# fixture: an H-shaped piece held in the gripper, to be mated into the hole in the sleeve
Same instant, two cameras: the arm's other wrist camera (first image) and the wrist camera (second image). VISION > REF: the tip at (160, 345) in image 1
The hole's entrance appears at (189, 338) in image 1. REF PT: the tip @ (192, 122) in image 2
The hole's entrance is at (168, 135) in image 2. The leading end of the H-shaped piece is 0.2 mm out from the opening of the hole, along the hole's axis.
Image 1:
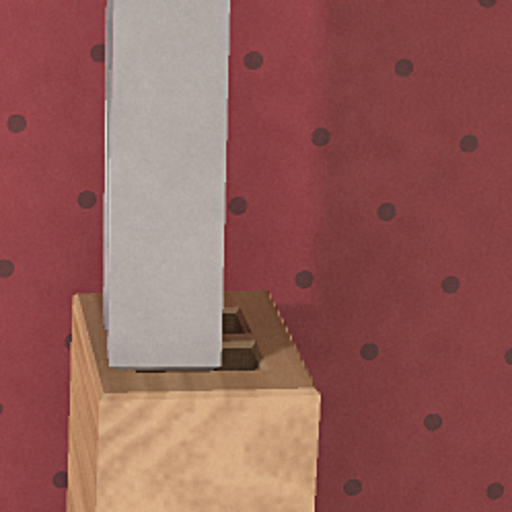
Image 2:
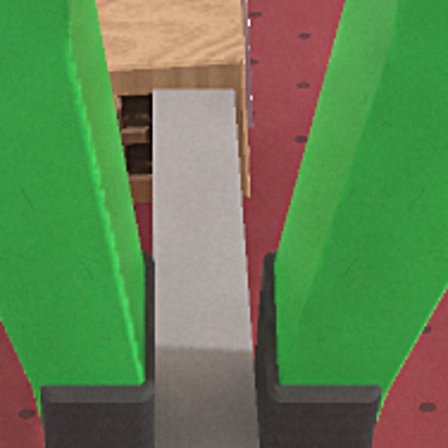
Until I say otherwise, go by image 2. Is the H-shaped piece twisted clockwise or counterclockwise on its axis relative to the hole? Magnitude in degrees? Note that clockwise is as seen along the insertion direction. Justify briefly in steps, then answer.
Across its tip, its midline runs from (157, 122) to (227, 122)
Matched to the hole, that would run from (157, 125) to (227, 120)
So it's rolled about 5° clockwise
Answer: 5 degrees clockwise
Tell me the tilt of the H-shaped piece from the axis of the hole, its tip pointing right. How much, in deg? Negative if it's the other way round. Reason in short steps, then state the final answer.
Tip at (192, 122)
50 mm back along its center line: (202, 385)
If it were straight, that would be at (192, 387)
The difference has a component of 10.1 px right
At about 10.7 px/mm, that's 10.1 / 10.7 = 0.9 mm
Its back end leans asin(0.9 / 50) = 1° that way, so its tip points left
Answer: -1
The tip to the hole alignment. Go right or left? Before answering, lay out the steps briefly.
Tip at (192, 122), hole at (168, 135)
Gap along the axis ≈ 0.2 mm
Pushed straight in, it lands at (192, 121)
Its miss has a component of 23.9 px right
Scale that way ≈ 8.83 px/mm
Offset = 23.9 / 8.83 = 2.7 mm
Answer: Left
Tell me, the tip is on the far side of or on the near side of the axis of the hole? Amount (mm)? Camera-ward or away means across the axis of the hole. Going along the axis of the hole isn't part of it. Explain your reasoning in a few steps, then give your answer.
Image 2: tip at (192, 122), hole at (168, 135)
Image 1: tip at (160, 345), hole at (189, 338)
Let g be the gap along the axis, d the offset away from image 2's camera, and s the offset to the right in image 2
s ≈ 2.7 mm
In image 2 it looks -1.5 mm out along the axis: 0.49 g + 0.87 d - 0.01 s = -1.5
In image 1 it looks -0.8 mm out along the axis: 0.89 g + 0.46 d - 0.06 s = -0.8
Solving: g = 0.2 mm, d = -1.8 mm
Answer: 1.8 mm to the near side
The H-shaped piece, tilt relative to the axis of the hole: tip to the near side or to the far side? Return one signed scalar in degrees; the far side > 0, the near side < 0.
0
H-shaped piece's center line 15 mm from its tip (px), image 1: (163, 177)
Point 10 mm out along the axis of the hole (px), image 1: (194, 227)
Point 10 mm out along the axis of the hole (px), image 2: (167, 181)
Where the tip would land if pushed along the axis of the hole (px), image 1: (160, 348)
